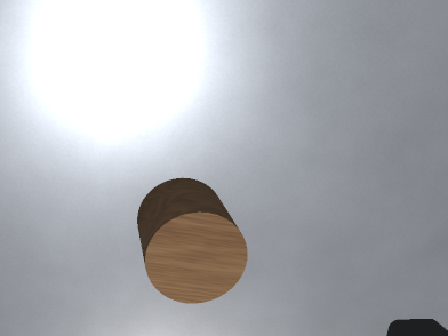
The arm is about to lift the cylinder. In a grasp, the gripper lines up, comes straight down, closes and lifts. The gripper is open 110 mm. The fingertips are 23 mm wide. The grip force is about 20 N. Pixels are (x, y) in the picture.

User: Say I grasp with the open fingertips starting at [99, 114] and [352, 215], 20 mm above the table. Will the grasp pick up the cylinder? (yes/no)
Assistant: no
